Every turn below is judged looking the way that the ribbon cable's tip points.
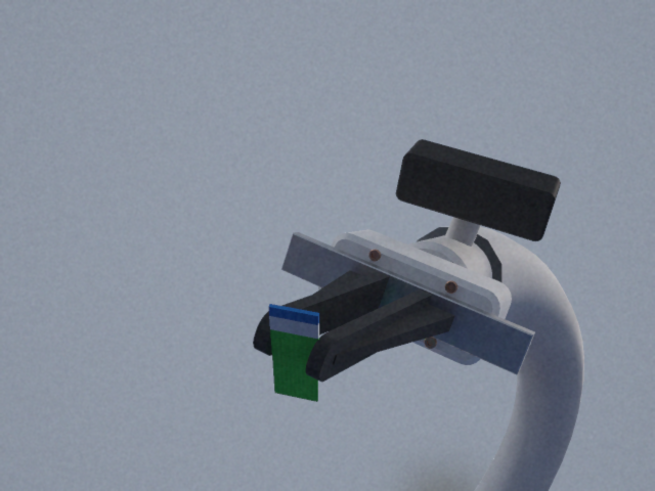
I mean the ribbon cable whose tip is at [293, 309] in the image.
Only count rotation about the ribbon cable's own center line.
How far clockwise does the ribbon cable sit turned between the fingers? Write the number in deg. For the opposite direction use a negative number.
17.2
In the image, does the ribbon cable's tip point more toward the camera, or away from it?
toward
